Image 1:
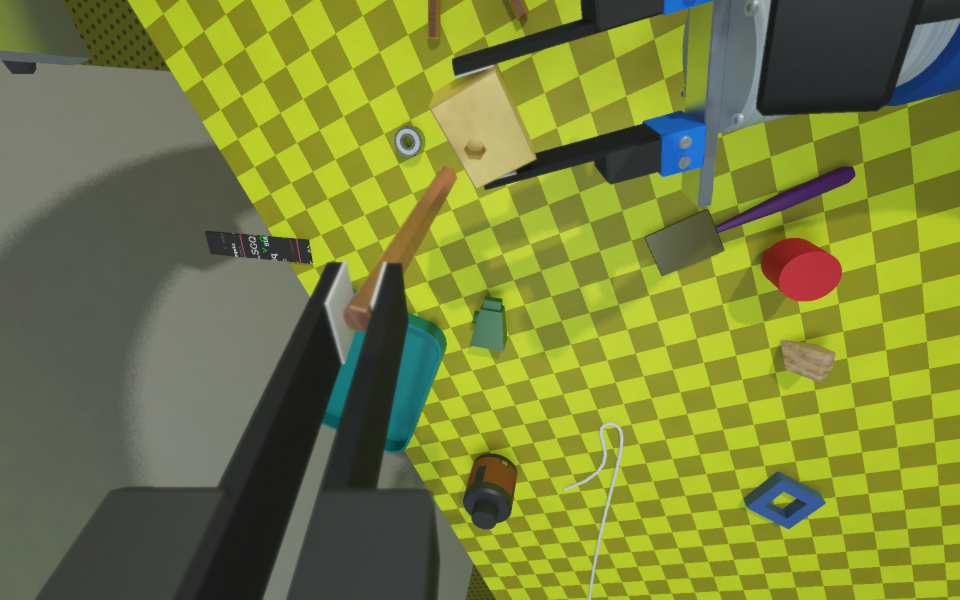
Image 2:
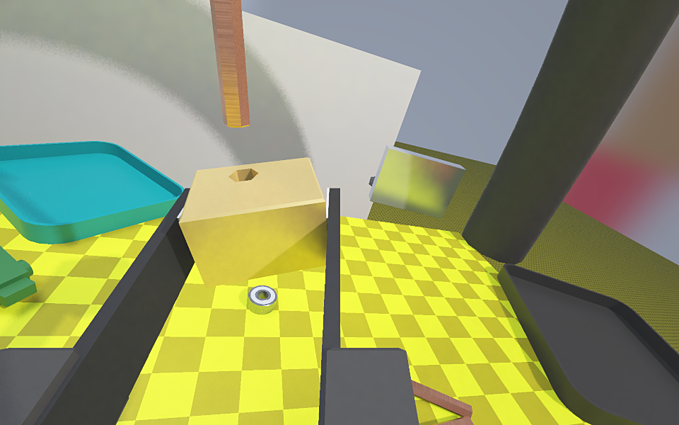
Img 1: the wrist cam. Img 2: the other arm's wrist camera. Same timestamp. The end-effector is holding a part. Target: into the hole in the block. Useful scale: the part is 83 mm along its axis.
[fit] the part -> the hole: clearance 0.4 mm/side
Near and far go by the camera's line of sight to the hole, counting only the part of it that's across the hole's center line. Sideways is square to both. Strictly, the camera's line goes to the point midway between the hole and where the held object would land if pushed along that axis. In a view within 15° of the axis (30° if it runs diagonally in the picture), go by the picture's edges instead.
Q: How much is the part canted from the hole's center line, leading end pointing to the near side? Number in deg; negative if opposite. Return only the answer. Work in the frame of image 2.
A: 7

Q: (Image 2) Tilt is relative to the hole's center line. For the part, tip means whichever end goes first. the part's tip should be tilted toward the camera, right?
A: no
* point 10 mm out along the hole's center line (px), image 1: [474, 159]

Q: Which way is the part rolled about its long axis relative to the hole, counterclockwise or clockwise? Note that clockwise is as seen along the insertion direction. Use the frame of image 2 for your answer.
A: clockwise

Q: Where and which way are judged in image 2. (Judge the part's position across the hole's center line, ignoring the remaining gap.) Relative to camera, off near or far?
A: Far
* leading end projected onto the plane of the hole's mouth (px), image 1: [449, 163]
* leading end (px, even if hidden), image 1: [447, 175]
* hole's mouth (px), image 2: [243, 174]
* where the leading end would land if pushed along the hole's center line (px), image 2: [244, 158]
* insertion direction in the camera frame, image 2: [0.02, 0.81, 0.58]
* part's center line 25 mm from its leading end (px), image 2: [228, 28]

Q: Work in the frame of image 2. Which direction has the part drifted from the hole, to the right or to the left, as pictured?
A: It has drifted to the right.

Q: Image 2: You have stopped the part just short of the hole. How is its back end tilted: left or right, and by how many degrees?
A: Right, 7°
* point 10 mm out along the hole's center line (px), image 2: [236, 142]
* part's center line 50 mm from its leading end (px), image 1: [405, 242]
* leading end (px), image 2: [237, 125]
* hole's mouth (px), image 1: [475, 149]

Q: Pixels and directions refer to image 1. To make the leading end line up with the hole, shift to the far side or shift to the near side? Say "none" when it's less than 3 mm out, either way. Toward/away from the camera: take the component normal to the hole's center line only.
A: near side

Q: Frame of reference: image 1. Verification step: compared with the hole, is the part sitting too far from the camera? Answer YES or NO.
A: YES

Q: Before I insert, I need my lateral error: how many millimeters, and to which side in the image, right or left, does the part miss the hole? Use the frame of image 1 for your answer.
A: 9.4 mm, left

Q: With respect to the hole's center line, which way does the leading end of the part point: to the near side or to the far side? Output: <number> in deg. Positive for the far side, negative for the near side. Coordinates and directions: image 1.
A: 1
